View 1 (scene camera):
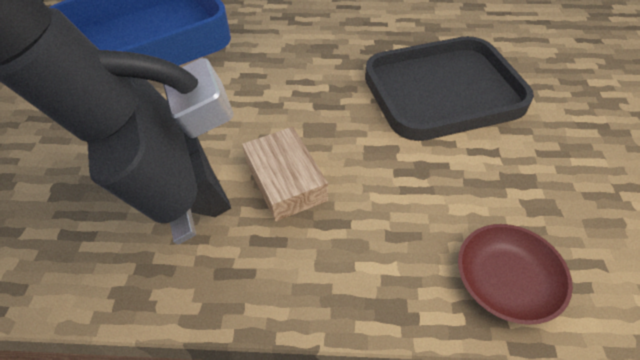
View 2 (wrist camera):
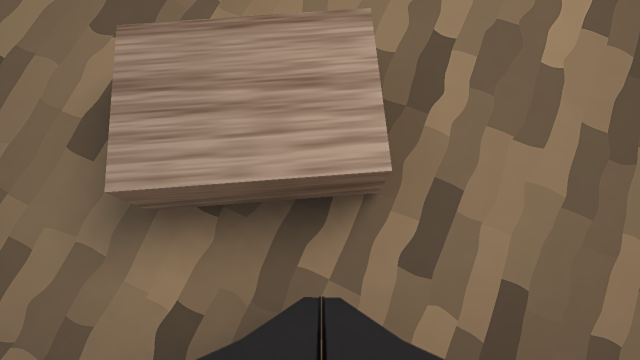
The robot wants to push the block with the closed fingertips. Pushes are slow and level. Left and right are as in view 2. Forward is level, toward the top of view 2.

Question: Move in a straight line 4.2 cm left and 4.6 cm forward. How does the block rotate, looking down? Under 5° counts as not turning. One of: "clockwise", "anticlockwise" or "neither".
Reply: clockwise

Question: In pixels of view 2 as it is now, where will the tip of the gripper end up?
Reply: (181, 161)

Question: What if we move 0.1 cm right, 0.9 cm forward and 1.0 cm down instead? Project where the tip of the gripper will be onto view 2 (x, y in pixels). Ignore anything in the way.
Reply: (324, 290)

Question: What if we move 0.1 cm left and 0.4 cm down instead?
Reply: (317, 323)

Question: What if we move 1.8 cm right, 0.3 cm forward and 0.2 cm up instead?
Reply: (387, 311)

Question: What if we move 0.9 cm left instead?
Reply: (288, 324)
